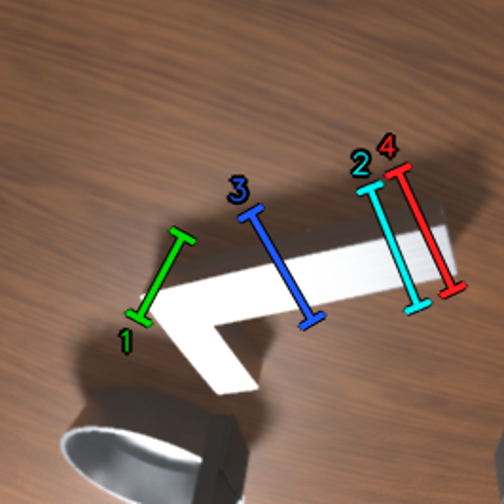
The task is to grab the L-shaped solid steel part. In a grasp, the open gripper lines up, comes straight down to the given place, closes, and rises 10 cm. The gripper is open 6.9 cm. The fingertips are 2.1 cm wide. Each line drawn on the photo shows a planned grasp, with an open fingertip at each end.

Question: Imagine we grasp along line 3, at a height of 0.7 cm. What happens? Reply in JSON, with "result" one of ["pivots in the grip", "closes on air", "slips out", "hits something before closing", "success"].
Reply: {"result": "success"}
